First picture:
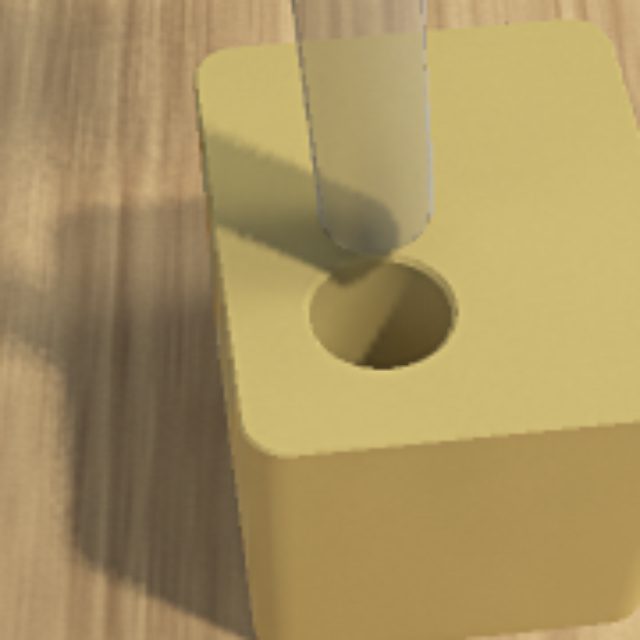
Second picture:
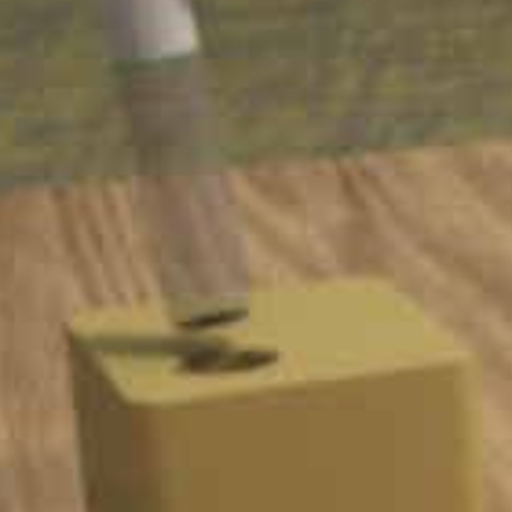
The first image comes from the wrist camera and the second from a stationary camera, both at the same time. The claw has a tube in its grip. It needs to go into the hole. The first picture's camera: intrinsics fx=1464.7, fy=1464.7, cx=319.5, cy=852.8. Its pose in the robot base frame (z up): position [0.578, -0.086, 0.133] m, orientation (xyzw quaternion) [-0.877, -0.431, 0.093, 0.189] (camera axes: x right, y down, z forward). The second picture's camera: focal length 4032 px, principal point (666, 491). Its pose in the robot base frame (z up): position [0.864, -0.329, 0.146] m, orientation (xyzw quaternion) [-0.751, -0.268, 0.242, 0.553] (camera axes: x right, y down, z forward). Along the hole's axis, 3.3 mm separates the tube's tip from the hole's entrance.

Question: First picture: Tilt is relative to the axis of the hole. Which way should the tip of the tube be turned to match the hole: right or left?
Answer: Left
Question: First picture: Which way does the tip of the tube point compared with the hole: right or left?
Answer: Right
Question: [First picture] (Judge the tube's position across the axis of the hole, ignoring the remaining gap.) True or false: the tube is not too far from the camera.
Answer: False
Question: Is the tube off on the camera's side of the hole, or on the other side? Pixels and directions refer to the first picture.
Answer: the other side
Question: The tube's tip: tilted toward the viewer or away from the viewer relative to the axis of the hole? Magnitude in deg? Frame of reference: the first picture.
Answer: 2° toward
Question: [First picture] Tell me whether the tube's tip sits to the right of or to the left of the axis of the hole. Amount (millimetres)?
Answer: 1 mm left
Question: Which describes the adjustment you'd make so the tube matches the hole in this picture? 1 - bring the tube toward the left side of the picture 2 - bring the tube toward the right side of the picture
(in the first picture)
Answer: 2
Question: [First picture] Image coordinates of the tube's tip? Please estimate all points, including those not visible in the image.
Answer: (377, 217)
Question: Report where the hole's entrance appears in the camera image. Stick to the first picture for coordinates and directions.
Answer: (380, 309)
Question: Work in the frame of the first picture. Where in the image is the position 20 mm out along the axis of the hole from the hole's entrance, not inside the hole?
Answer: (390, 117)
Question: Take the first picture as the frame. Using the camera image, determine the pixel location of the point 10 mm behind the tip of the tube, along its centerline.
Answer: (368, 119)
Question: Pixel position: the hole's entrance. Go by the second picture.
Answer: (222, 360)
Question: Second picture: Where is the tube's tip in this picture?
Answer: (213, 320)
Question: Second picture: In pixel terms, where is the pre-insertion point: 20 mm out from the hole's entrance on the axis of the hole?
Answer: (206, 198)
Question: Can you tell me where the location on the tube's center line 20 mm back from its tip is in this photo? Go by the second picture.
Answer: (178, 161)
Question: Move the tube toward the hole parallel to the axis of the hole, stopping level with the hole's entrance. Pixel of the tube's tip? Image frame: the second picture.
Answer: (215, 346)
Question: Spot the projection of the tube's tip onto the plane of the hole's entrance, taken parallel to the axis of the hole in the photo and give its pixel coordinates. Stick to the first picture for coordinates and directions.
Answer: (375, 246)
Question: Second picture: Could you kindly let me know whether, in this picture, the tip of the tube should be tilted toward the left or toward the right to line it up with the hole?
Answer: The tip should be tilted toward the left.
